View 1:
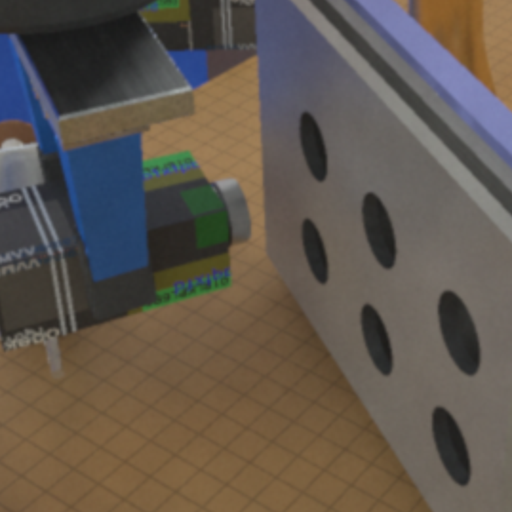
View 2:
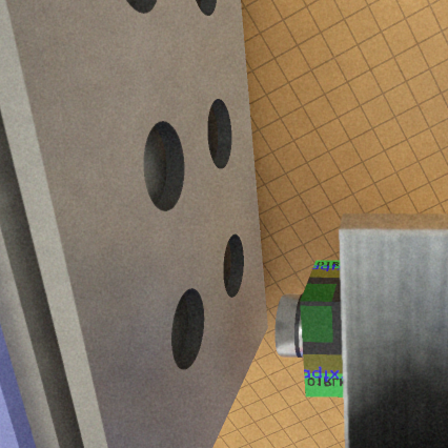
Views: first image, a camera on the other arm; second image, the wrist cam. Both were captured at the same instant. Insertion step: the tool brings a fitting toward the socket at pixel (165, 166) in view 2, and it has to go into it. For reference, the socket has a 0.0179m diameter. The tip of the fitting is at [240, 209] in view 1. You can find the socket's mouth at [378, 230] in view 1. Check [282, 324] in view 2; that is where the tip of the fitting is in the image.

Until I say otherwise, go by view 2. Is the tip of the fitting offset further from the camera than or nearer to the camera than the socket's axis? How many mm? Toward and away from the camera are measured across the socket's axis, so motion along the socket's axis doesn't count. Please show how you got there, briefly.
View 2: tip at [282, 324], socket at [165, 166]
View 1: tip at [240, 209], socket at [378, 230]
Let g be the gap along the axis, d the offset away from view 2's camera, and s the offset downward in view 2
s ≈ 36.0 mm
In view 2 it looks 28.3 mm out along the axis: 0.91 g + 0.41 d - 0.07 s = 28.3
In view 1 it looks -15.0 mm across the axis (down is positive): 0.42 d - 0.91 s = -15.0
Solving: g = 14.8 mm, d = 42.3 mm
Final answer: Further, 42.3 mm
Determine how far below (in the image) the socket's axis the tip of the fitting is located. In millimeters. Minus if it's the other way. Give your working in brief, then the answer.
Tip at [282, 324], socket at [165, 166]
Gap along the axis ≈ 14.8 mm
Pushed straight in, it lands at [228, 324]
Its miss has a component of 152.2 px toward the bottom of the picture
Scale that way ≈ 4.22 px/mm
Offset = 152.2 / 4.22 = 36.1 mm
Final answer: 36.1
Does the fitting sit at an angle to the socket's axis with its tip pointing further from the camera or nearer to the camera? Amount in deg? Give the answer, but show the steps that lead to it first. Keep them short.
If it were straight, the fitting would be seen about 77° from end-on
It's seen about 77° from end-on
Its back end leans 77 - 77 = 0°
Final answer: 0°
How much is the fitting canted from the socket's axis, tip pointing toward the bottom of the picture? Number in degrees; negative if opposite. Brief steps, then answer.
Tip at [282, 324]
10 mm back along its center line: [318, 325]
If it were straight, that would be at [318, 325]
The difference has a component of 0.0 px toward the bottom of the picture
At about 3.67 px/mm, that's 0.0 / 3.67 = 0.0 mm
Its back end leans asin(0.0 / 10) = 0° that way
Final answer: 0
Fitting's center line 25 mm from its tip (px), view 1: [142, 234]
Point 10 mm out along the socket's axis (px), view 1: [337, 242]
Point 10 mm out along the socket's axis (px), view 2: [216, 167]
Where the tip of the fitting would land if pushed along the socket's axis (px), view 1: [294, 195]
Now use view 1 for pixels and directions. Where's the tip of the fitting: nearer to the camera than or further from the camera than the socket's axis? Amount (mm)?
Further, 54.4 mm
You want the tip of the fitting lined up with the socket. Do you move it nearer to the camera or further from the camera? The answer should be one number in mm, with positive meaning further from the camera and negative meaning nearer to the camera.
-54.4
